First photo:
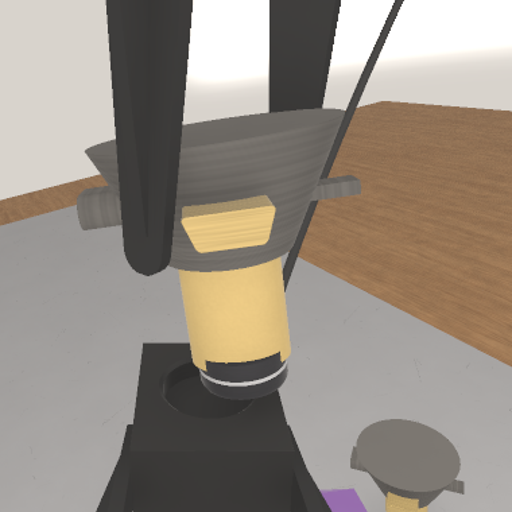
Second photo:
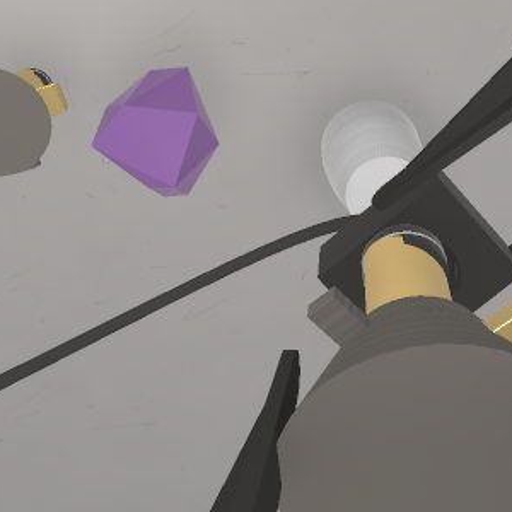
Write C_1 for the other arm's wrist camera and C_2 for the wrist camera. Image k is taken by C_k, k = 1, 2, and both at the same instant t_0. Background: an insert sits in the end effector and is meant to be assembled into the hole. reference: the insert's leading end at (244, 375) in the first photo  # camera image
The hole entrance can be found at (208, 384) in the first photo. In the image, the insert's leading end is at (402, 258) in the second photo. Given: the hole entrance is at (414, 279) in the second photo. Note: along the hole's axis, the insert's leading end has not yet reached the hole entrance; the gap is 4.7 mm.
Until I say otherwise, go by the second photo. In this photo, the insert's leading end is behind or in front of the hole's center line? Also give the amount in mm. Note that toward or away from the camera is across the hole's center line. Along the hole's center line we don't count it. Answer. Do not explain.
9 mm in front
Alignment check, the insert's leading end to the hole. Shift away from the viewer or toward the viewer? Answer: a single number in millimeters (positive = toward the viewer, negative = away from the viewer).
-9
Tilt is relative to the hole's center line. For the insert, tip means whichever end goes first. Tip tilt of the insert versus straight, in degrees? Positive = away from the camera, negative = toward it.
-9°
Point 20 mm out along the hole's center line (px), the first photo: (208, 317)
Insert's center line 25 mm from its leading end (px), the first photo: (231, 284)
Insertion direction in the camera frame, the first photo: [0.03, 0.94, 0.34]
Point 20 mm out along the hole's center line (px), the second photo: (422, 319)
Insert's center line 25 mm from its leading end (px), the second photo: (413, 324)
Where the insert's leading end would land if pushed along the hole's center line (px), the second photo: (401, 250)
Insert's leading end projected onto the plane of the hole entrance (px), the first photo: (243, 390)
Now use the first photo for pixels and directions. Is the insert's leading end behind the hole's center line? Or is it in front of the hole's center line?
In front
